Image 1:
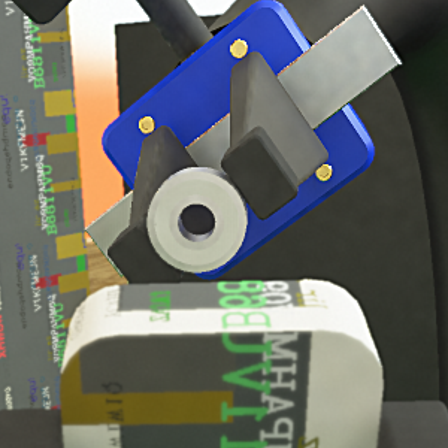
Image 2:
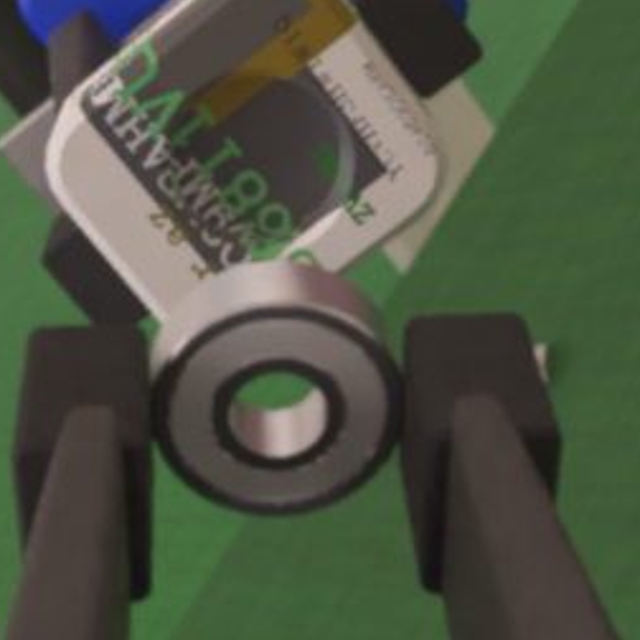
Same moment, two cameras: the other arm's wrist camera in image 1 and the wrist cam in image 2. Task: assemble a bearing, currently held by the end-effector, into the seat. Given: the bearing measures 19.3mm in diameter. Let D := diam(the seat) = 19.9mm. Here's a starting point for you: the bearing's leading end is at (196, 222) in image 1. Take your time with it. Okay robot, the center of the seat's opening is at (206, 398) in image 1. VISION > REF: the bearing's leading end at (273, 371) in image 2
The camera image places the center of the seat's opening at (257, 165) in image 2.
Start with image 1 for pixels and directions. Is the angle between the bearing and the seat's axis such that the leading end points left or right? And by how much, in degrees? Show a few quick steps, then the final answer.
Leading end at (196, 222)
10 mm back along its center line: (200, 213)
If it were straight, that would be at (195, 205)
The difference has a component of 4.3 px right
At about 4.97 px/mm, that's 4.3 / 4.97 = 0.9 mm
Its rear end leans asin(0.9 / 10) = 5° that way, so its leading end points left
Final answer: 5° left
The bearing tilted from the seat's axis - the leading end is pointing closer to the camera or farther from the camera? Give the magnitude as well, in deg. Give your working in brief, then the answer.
Leading end at (196, 222)
10 mm back along its center line: (200, 213)
If it were straight, that would be at (195, 205)
The difference has a component of 8.0 px farther from the camera
At about 4.84 px/mm, that's 8.0 / 4.84 = 1.7 mm
Its rear end leans asin(1.7 / 10) = 10° that way, so its leading end points closer to the camera
Final answer: 10° closer
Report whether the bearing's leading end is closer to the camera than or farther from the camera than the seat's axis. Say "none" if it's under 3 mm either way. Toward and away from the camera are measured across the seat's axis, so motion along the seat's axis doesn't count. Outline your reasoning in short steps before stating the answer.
Image 1: leading end at (196, 222), seat at (206, 398)
Image 2: leading end at (273, 371), seat at (257, 165)
Let g be the gap along the axis, d the offset away from image 1's camera, and s the offset to the right in image 1
s ≈ 0.0 mm
In image 1 it looks 33.9 mm out along the axis: 0.49 g - 0.87 d = 33.9
In image 2 it looks 15.9 mm out along the axis: 0.23 g + 0.84 d + 0.49 s = 15.9
Solving: g = 69.2 mm, d = 0.0 mm
Final answer: none
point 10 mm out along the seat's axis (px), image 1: (204, 365)
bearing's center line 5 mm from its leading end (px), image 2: (277, 404)
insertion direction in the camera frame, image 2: [0.03, -0.41, 0.91]
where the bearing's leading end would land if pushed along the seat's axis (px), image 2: (257, 165)
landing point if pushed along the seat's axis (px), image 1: (206, 398)
